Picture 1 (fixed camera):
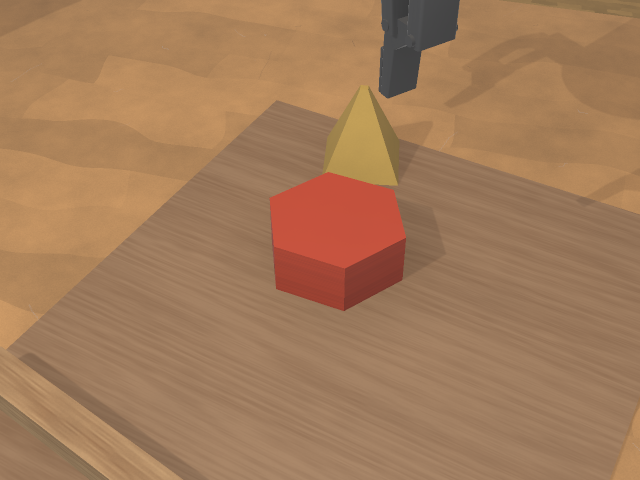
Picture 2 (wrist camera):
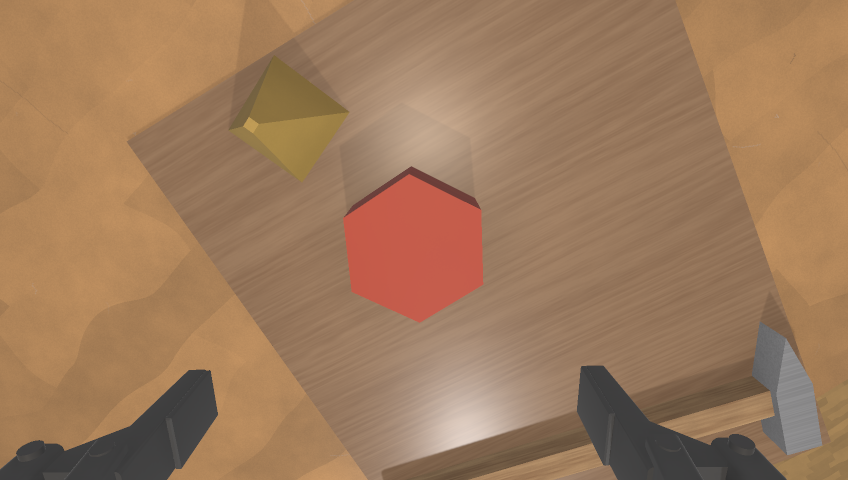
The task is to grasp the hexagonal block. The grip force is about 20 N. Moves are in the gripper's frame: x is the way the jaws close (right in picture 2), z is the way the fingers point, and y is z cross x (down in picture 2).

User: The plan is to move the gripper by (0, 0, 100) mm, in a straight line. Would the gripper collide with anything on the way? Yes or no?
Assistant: No

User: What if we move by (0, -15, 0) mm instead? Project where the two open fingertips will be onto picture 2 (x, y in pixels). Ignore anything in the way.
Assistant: (206, 345) and (582, 340)

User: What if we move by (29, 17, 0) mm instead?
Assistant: (321, 439) and (674, 436)
